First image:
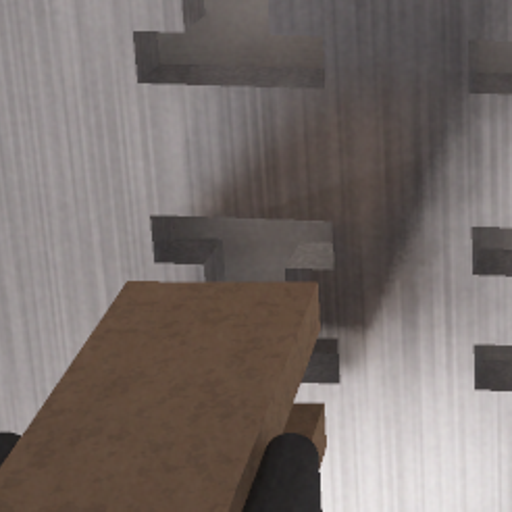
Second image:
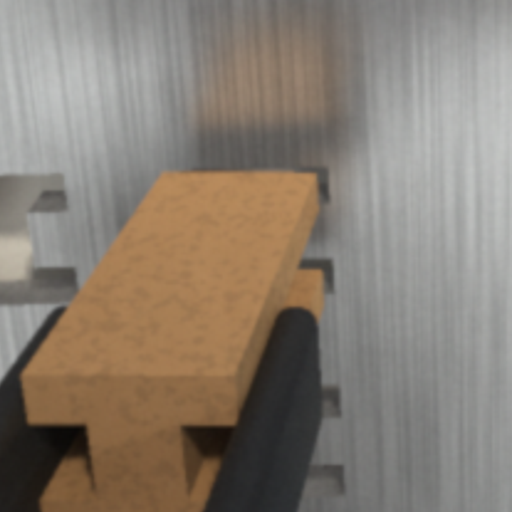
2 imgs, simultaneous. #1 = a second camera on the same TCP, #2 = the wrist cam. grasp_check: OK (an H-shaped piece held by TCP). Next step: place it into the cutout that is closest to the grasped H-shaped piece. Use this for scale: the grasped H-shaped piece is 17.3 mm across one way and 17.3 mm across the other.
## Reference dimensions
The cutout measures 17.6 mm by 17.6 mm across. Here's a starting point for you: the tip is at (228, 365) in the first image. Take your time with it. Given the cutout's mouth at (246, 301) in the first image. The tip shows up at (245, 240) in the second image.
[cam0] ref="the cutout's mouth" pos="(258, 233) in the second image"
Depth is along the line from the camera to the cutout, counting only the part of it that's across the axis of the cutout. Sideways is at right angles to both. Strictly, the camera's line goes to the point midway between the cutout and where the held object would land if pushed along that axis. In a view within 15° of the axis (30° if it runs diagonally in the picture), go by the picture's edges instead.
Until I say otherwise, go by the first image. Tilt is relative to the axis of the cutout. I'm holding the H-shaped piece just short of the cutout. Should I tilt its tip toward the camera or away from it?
Toward the camera.

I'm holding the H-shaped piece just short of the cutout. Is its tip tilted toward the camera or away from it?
Away from the camera.
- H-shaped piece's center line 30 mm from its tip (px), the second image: (159, 419)
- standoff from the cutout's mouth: 6.6 mm
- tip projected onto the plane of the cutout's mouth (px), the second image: (255, 211)
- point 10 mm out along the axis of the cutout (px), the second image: (243, 279)
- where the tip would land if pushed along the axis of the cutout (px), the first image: (250, 329)

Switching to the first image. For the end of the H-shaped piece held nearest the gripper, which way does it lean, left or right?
right

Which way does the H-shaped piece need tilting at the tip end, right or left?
Right
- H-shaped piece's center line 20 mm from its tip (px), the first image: (164, 503)

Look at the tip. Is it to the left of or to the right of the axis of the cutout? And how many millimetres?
right, 1.8 mm

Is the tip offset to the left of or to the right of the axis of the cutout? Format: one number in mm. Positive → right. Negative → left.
1.8

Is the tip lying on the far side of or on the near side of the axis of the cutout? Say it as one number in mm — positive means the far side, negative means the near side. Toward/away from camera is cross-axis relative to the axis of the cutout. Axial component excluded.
2.5

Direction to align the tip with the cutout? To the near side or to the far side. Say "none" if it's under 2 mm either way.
near side
